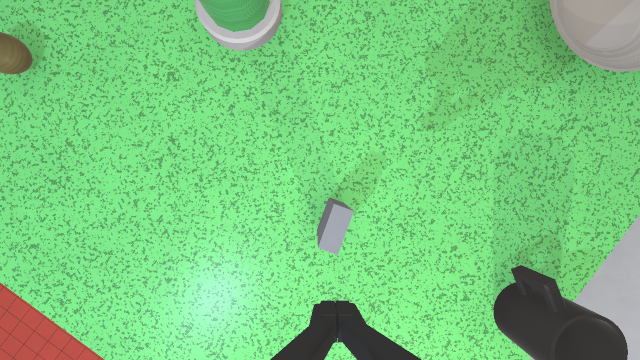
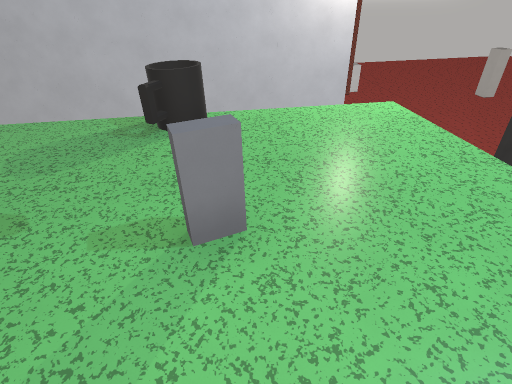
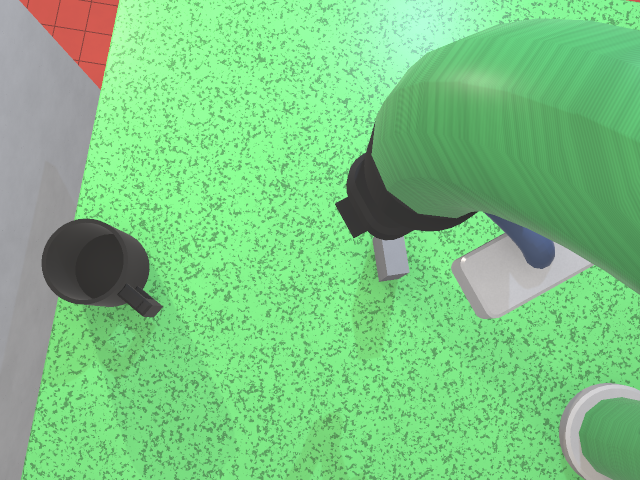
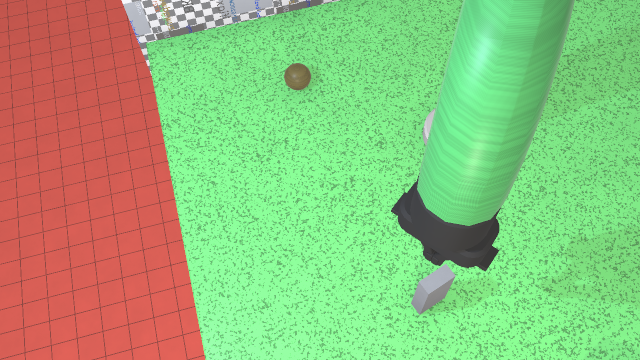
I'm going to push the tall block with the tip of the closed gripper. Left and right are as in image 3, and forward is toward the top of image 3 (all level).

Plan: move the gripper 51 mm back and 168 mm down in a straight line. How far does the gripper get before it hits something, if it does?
About 102 mm
